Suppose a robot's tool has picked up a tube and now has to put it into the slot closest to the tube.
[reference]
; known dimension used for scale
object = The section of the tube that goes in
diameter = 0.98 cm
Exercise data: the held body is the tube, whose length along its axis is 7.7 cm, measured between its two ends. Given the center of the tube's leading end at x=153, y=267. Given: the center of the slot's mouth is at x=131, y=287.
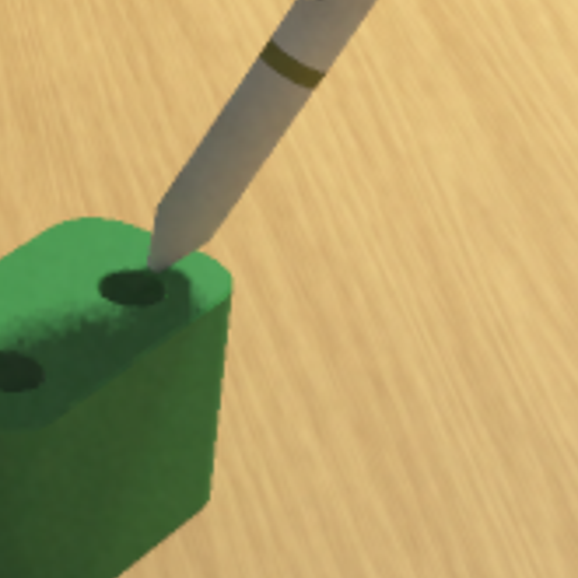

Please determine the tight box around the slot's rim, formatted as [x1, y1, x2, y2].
[97, 269, 166, 305]
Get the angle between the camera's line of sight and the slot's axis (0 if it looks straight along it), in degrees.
59
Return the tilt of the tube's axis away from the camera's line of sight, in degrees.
72
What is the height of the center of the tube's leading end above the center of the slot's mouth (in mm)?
1
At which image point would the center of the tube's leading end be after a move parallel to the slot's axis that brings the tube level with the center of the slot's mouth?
x=152, y=271
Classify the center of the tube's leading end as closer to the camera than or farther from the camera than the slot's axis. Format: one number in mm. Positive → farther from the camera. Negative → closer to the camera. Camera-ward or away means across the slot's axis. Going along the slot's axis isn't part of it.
5
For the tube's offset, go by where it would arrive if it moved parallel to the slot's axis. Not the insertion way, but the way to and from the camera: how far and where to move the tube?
5 mm closer to the camera
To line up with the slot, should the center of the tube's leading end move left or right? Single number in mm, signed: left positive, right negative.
3
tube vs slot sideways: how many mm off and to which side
3 mm, right
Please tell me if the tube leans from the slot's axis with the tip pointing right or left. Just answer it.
Left
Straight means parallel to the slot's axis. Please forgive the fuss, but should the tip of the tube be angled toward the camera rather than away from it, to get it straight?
No
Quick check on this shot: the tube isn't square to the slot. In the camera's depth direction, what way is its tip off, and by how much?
Toward the camera, 11°
